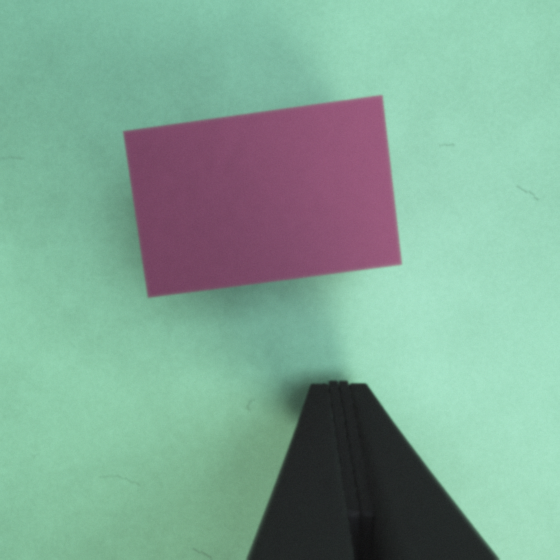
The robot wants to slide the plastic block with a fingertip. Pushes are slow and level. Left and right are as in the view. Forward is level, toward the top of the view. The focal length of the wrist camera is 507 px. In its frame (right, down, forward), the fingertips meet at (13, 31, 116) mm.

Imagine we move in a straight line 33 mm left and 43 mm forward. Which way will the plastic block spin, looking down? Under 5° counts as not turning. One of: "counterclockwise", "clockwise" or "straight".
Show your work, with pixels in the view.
The push goes from (337, 413) to (190, 223).
In the view, it goes mostly up.
The center of mass is at (267, 205). Projected to the push's height, it's at (270, 210).
The push's line passes left of the center of mass.
Pushing up, left of the center of mass, turns it clockwise.
Answer: clockwise

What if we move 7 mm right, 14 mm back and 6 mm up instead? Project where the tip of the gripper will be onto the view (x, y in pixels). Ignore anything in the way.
(372, 483)
